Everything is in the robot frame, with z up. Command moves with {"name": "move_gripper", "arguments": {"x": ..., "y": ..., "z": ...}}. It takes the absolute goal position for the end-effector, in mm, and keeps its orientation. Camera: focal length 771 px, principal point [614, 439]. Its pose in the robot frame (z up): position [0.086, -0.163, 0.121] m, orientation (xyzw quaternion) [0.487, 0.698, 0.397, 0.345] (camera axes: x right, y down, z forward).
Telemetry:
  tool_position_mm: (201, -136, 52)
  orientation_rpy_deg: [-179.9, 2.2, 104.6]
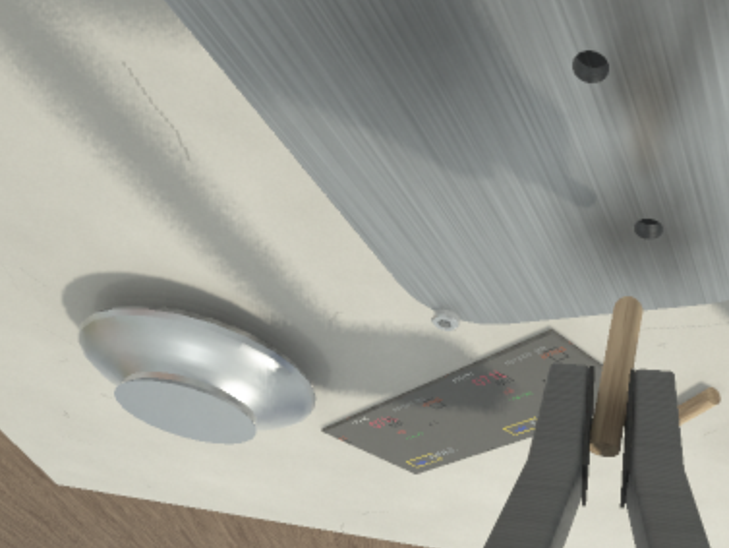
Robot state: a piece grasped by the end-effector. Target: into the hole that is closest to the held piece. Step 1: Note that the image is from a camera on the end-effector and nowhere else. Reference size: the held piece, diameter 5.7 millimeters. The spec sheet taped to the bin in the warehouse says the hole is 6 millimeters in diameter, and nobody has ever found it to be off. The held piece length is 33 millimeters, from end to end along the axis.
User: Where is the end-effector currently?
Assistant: (201, -136, 52)
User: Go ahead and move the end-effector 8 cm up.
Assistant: {"name": "move_gripper", "arguments": {"x": 201, "y": -136, "z": 132}}
